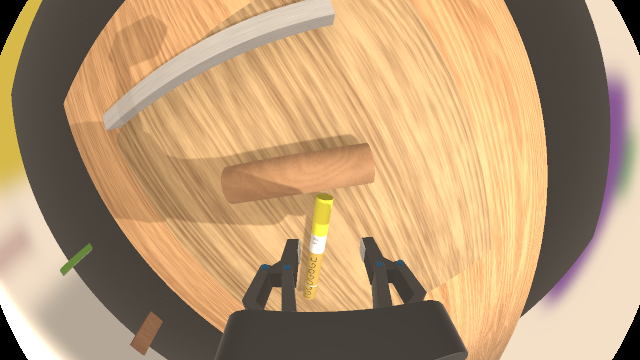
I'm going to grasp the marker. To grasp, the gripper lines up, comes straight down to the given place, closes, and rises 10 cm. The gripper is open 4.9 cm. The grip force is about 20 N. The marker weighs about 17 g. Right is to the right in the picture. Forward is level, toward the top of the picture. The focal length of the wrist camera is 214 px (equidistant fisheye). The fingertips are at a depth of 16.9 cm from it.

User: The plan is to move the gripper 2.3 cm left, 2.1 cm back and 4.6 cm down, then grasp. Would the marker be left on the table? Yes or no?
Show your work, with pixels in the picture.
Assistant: Open fingertips: (282, 235) and (329, 235)
Their height above the table: 0.5 cm
Way in: clear.
The fingers overlap it by 1.1 cm from their tips.
Width at the pads: 1.5 cm
Once gripped, the pads press on it head-on.
Weight: about 17 g
Center of mass: (315, 254), 2.6 cm horizontally from the middle of where it's gripped
The pads can hold that.
Answer: No

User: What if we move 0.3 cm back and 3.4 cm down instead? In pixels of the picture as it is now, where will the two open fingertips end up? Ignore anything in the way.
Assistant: (302, 227) and (353, 226)

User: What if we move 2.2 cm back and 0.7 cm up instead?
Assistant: (301, 270) and (358, 268)

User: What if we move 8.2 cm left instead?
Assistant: (209, 241) and (260, 244)

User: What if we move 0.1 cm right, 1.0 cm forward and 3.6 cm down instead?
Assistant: (303, 214) and (355, 213)

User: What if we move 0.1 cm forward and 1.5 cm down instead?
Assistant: (301, 235) and (357, 233)

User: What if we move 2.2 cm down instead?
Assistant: (302, 231) and (355, 230)

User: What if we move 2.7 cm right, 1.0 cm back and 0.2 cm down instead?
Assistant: (333, 253) and (388, 249)
